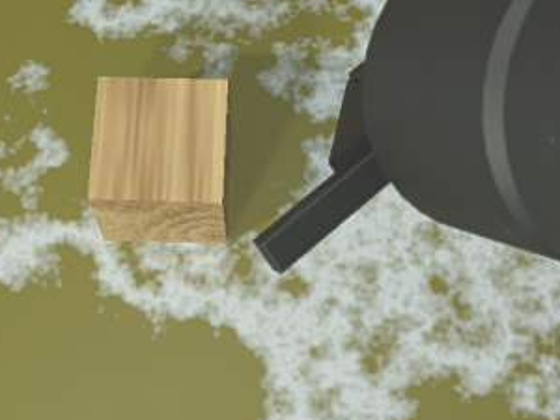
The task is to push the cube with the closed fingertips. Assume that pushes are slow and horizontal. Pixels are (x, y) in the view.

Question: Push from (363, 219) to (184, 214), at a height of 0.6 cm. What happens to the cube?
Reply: It slides, and turns clockwise by about 30° (seen from above).
